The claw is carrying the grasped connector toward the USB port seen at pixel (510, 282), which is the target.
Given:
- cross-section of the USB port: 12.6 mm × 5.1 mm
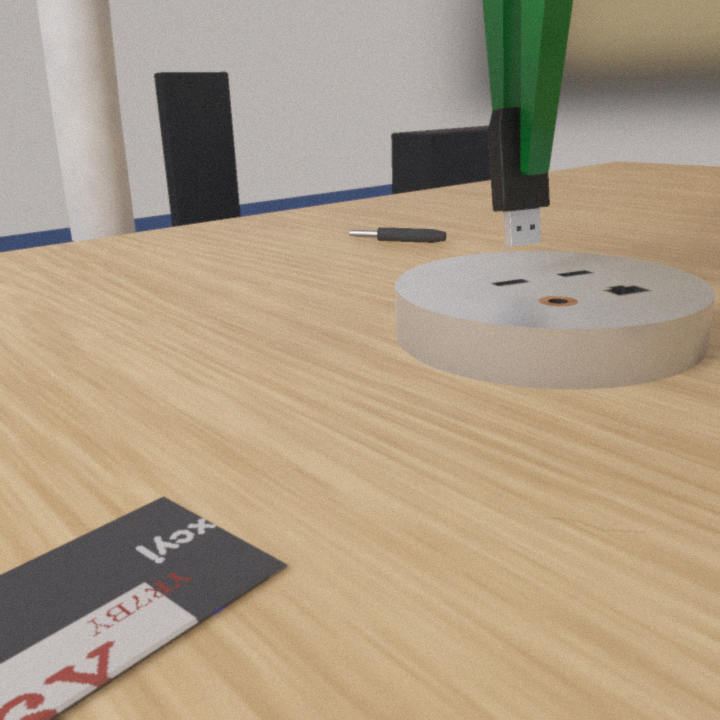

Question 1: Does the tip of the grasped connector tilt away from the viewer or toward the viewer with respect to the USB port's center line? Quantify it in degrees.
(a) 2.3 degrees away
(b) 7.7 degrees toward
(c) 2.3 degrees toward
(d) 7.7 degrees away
b
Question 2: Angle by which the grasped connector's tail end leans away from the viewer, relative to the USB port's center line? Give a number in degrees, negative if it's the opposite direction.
7.7
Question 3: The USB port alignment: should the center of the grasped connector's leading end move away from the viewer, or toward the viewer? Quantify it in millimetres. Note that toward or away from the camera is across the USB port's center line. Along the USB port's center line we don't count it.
toward, 10 mm
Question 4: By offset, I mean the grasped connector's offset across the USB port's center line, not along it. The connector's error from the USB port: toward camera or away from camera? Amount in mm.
Away from camera, 10 mm.
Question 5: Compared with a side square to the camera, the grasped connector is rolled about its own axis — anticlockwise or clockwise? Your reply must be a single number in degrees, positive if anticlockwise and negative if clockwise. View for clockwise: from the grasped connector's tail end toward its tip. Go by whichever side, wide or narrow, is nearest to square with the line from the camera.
31.6
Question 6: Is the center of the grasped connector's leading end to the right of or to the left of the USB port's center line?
right
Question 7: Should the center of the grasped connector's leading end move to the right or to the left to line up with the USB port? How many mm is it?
left, 4 mm
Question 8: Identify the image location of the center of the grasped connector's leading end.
[523, 244]
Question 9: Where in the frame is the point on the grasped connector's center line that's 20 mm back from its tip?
[520, 185]
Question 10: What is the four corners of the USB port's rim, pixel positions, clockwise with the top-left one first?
[490, 283], [522, 278], [530, 282], [498, 286]
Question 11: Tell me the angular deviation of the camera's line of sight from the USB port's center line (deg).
75.9 degrees
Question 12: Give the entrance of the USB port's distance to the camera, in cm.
25.4 cm
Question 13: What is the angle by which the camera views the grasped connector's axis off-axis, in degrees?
86.4 degrees
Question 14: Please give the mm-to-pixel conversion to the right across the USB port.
3.0
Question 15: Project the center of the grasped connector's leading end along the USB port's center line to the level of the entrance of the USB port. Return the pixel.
[521, 275]
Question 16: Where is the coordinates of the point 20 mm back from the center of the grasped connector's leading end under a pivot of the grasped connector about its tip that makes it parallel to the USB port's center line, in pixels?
[525, 185]
